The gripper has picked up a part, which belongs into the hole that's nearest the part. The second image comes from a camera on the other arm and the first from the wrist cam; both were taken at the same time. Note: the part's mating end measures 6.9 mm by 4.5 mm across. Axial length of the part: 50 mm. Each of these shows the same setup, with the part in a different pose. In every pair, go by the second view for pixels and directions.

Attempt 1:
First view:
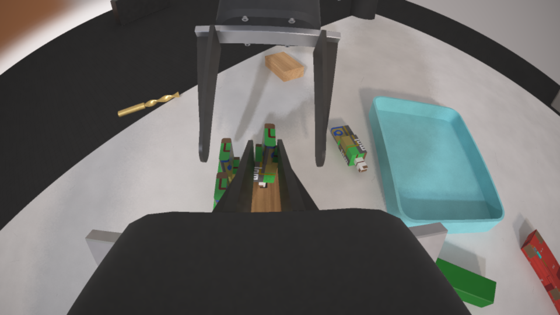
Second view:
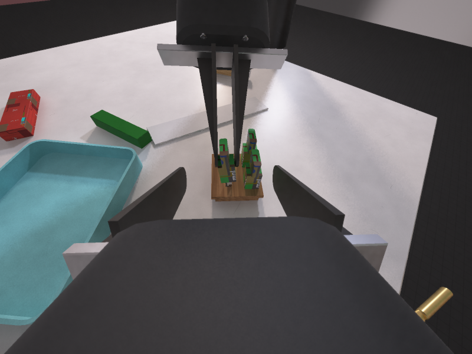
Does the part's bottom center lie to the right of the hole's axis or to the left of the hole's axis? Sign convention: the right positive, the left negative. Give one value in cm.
0.15
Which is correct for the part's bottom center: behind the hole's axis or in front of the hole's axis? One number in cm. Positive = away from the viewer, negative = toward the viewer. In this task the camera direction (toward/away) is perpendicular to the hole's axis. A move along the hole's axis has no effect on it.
0.01

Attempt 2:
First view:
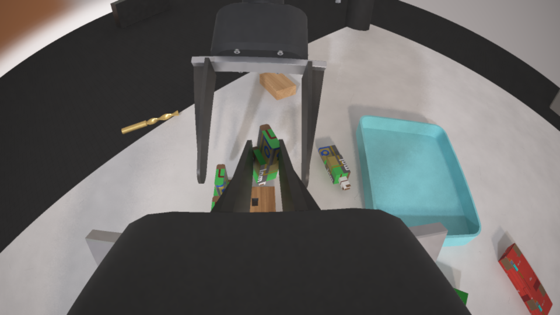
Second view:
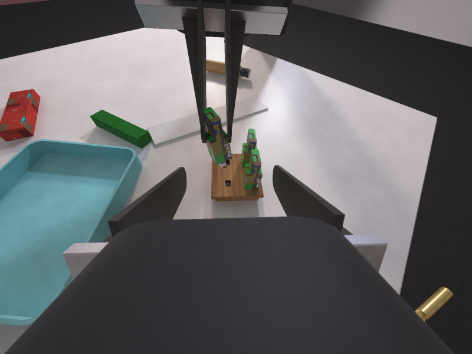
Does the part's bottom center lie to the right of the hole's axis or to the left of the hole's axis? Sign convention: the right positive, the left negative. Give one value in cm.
-0.55
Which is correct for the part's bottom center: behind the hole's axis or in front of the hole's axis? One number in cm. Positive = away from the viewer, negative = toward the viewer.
-0.07
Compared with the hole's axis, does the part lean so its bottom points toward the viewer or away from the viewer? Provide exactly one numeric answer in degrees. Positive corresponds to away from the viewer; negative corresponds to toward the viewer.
-2.9

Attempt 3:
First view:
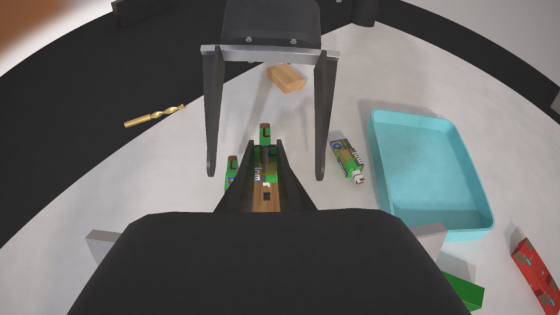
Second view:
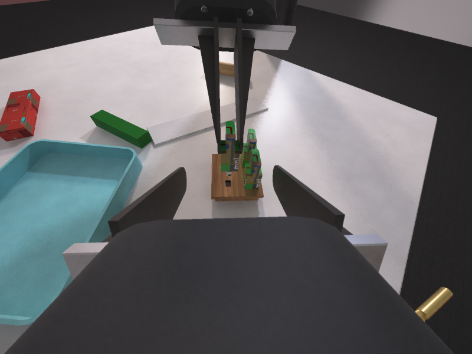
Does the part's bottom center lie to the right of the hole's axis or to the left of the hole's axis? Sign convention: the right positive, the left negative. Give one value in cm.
0.00
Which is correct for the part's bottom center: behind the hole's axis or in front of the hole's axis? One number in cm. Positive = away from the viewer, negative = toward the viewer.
0.00
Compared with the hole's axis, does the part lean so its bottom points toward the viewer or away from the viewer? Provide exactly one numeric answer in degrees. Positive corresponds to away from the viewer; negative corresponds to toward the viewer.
0.0

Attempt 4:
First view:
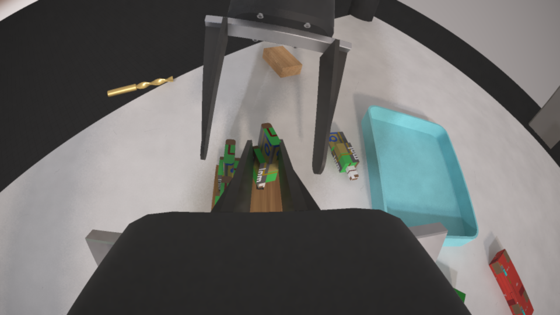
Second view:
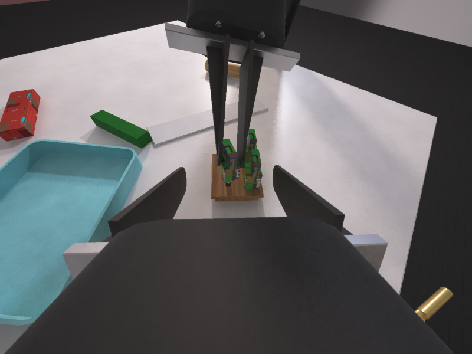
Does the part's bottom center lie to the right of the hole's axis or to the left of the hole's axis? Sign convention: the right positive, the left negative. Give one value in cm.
0.04
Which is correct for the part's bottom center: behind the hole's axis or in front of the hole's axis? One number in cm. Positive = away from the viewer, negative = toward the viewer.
0.12
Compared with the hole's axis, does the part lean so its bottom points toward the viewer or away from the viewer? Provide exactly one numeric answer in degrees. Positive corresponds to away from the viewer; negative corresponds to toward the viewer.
5.6

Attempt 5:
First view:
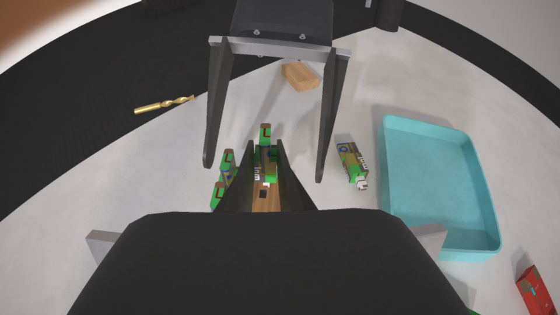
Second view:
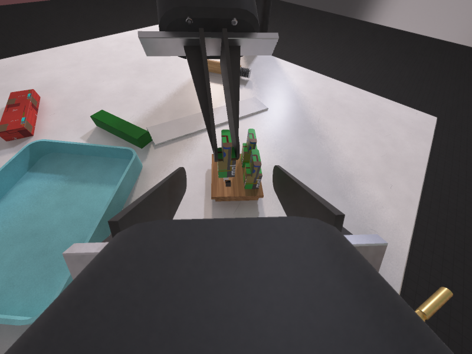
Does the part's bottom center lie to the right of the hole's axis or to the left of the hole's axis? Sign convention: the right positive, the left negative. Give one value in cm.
-0.26
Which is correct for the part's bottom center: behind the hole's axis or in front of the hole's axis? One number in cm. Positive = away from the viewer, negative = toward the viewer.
-0.21
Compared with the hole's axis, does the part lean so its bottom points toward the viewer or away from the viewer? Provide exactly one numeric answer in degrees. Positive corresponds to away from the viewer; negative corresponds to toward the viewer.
0.0

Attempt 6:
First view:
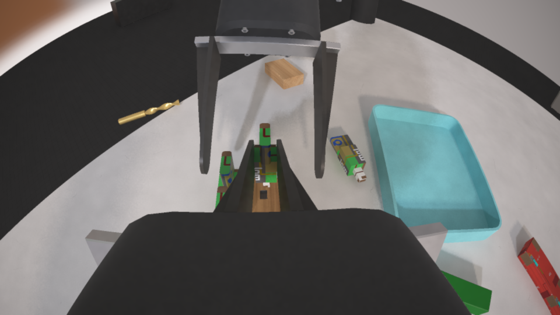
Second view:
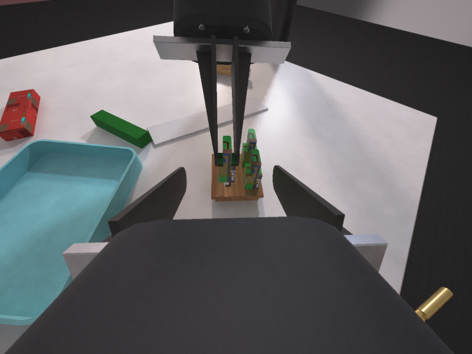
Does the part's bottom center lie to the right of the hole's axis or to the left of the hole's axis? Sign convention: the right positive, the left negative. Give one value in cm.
-0.20
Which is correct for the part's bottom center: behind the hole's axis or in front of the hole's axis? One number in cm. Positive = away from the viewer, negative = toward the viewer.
-0.47
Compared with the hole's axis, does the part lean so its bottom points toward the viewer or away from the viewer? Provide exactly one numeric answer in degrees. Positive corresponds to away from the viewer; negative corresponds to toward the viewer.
0.0
